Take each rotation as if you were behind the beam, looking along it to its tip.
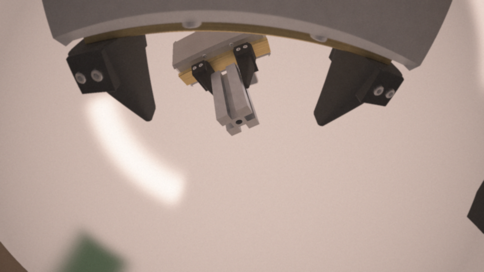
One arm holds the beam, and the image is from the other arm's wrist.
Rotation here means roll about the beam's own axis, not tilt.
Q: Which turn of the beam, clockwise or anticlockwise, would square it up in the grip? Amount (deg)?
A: anticlockwise, 5°
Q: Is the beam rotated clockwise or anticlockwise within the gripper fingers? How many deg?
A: clockwise, 5°
